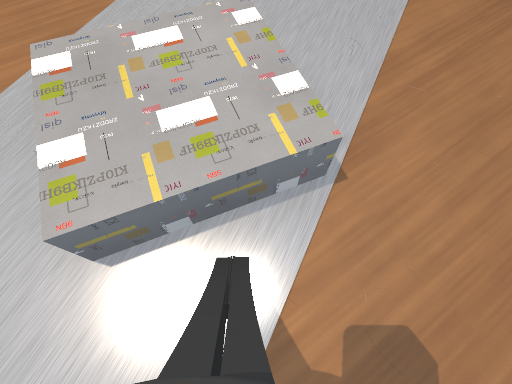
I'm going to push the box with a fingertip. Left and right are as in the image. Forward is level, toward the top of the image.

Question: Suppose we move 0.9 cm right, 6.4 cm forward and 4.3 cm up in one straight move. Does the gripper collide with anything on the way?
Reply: Yes.

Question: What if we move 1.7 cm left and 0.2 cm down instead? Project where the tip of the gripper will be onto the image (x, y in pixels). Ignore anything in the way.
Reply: [200, 264]
